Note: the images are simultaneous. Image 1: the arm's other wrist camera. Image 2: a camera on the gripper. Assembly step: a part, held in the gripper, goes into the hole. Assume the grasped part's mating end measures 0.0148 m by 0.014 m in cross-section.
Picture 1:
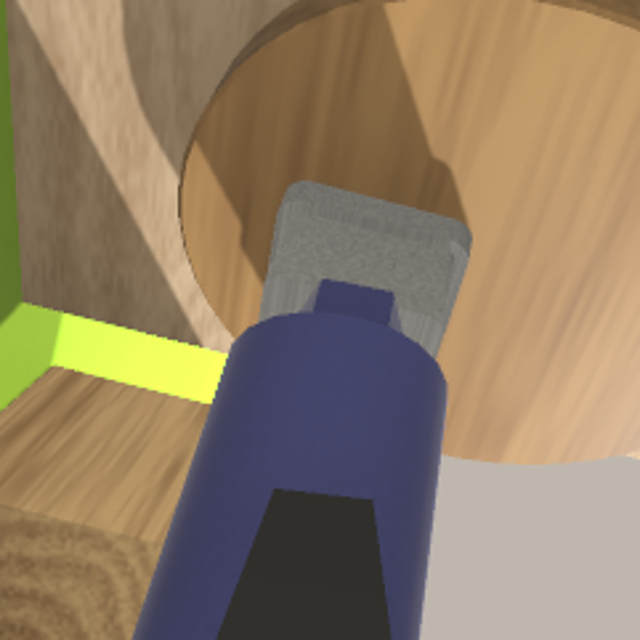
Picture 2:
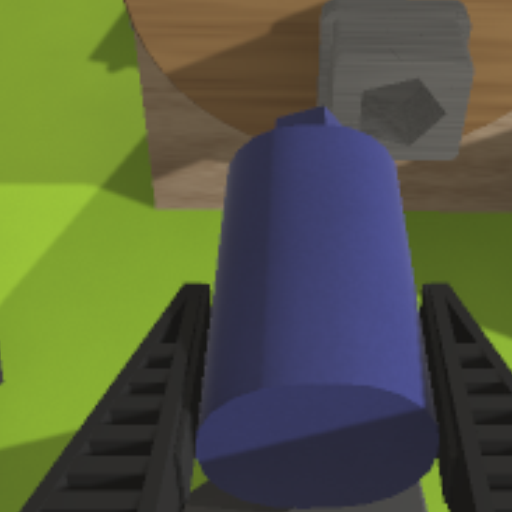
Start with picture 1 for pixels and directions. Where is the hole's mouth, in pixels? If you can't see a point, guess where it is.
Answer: [340, 356]

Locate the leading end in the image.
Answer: [352, 316]

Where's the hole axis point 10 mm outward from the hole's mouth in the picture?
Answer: [323, 414]

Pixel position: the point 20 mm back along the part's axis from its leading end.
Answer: [321, 452]

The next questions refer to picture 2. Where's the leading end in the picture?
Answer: [311, 135]

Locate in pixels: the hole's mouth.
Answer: [399, 113]

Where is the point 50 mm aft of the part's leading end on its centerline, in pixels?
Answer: [317, 413]

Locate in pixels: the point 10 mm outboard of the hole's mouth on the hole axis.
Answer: [405, 151]

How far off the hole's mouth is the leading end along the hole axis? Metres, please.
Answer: 0.0068 m

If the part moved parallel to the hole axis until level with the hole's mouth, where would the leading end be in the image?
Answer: [310, 110]

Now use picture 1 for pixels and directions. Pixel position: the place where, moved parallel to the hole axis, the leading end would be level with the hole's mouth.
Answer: [363, 278]

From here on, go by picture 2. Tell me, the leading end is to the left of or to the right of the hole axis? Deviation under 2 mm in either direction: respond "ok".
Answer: Left

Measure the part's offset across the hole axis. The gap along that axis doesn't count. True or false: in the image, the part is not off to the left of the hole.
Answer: False

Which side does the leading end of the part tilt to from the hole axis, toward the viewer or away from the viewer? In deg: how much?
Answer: Away, 3°

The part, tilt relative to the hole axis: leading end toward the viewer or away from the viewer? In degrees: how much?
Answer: Away, 3°

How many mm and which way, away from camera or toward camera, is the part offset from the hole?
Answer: 2.7 mm toward the camera.
